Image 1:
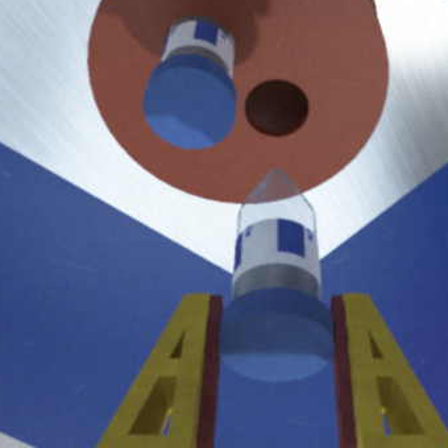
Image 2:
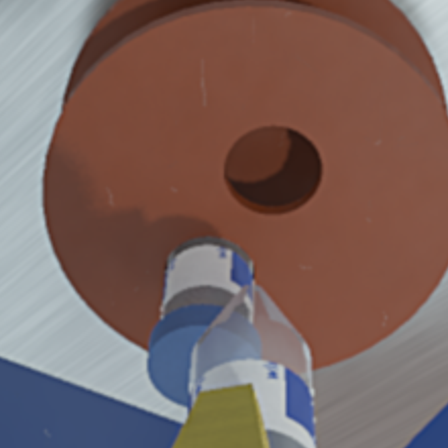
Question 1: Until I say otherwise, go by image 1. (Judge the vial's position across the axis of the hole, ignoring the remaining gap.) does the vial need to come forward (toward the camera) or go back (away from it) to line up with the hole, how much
back, 4 mm
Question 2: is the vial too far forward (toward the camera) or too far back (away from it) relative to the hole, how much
too far forward, 4 mm
